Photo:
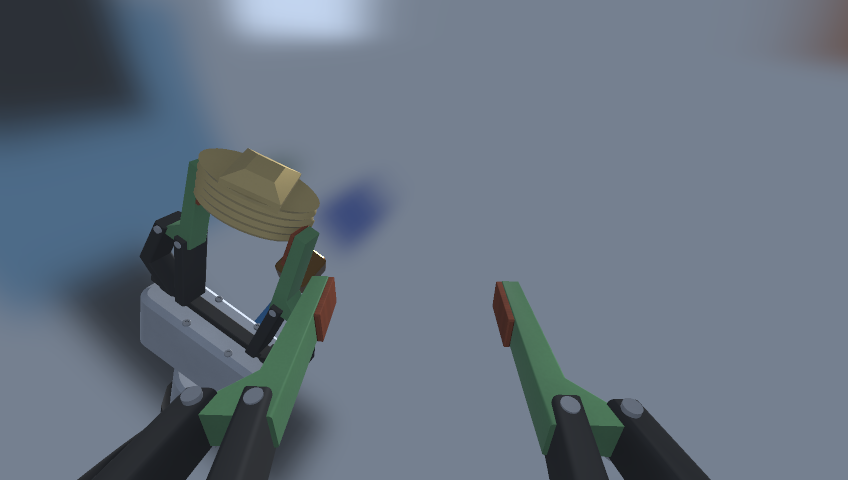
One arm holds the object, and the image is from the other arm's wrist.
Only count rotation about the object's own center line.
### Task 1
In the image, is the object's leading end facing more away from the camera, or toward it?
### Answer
toward

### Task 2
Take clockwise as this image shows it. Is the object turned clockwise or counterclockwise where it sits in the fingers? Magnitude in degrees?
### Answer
counterclockwise, 19 degrees

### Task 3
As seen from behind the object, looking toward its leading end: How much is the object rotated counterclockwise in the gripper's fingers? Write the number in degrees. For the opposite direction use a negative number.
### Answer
-19
